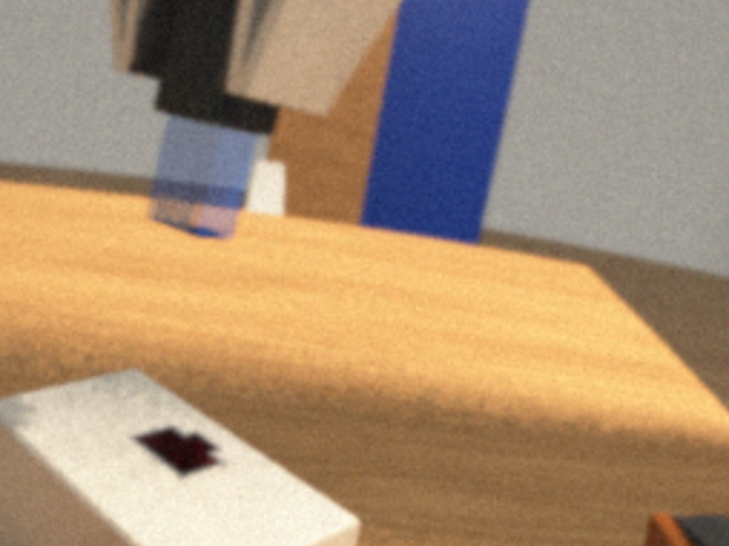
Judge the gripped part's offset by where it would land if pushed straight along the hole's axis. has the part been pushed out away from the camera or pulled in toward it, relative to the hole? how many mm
pushed out away from the camera, 5 mm

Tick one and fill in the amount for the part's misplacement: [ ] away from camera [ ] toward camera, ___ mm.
Away from camera, 5 mm

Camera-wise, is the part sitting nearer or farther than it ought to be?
farther

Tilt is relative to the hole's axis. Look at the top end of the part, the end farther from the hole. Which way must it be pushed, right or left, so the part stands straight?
Left

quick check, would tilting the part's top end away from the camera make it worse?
yes

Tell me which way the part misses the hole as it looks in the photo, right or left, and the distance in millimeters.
Left, 2 millimeters

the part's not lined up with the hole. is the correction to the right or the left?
to the right
